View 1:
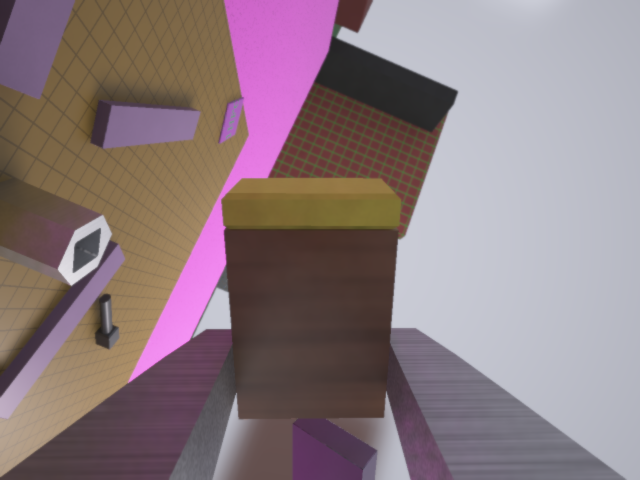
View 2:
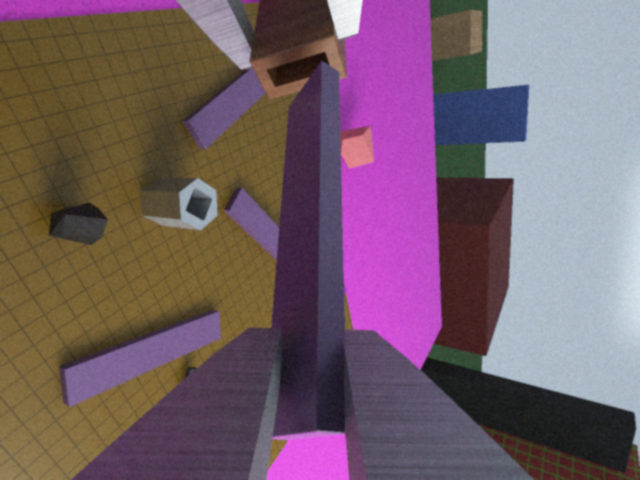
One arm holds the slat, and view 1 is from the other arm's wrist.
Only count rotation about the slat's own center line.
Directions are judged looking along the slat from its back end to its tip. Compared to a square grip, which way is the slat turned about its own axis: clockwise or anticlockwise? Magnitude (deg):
32 deg clockwise
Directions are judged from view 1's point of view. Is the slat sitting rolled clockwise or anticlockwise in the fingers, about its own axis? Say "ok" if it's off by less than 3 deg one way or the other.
anticlockwise
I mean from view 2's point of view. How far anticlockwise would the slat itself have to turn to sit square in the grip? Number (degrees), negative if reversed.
32
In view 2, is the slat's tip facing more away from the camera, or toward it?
away
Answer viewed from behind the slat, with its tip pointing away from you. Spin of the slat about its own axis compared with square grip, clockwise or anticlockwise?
clockwise
